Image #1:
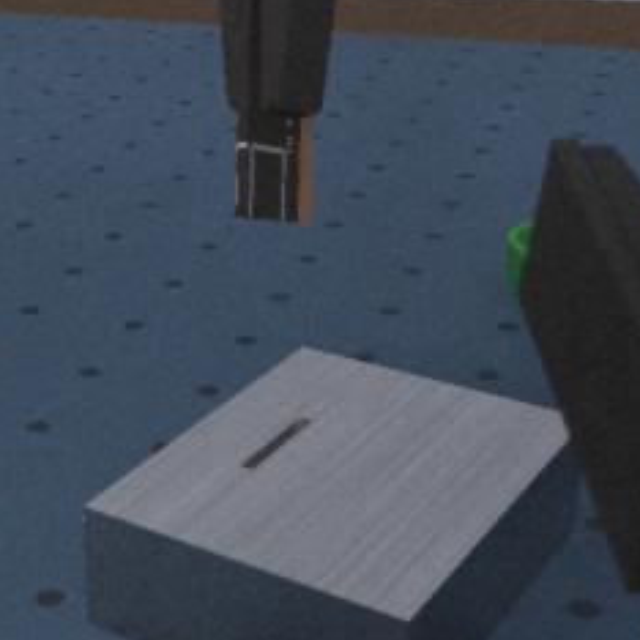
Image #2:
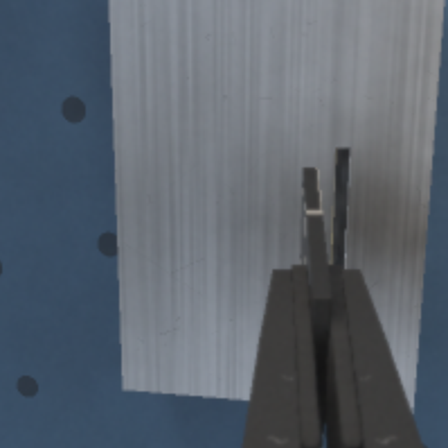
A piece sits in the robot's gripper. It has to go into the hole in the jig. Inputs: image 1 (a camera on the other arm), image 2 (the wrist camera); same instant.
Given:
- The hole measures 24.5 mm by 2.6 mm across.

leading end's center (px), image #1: [273, 220]
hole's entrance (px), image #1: [277, 441]
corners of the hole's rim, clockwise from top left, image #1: [240, 464], [301, 415], [313, 418], [251, 468]
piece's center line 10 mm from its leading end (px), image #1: [275, 166]
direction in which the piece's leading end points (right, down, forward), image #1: [-0.03, 1.00, 0.00]
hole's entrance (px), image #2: [340, 211]
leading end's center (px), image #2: [307, 240]
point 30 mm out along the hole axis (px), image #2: [322, 241]
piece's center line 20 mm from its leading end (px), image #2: [313, 320]
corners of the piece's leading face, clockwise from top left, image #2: [302, 166], [317, 166], [311, 306], [298, 306]
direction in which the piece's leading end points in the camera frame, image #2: [0.00, -0.62, 0.79]
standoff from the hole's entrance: 47 mm
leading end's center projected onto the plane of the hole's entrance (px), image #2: [339, 191]
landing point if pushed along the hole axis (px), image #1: [269, 449]
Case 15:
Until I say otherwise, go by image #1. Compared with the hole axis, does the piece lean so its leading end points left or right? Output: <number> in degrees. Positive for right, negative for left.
0
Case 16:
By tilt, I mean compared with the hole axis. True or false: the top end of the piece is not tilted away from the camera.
False
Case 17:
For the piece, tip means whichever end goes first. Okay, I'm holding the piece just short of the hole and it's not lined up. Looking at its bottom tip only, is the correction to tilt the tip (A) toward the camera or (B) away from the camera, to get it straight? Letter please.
B
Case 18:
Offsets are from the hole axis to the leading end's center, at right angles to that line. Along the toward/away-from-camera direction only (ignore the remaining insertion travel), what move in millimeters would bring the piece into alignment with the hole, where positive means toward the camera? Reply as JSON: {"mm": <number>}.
{"mm": -3}
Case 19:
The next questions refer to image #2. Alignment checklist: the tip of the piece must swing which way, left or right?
right
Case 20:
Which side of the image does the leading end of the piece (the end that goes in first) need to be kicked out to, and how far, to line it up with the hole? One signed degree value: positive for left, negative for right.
-10°
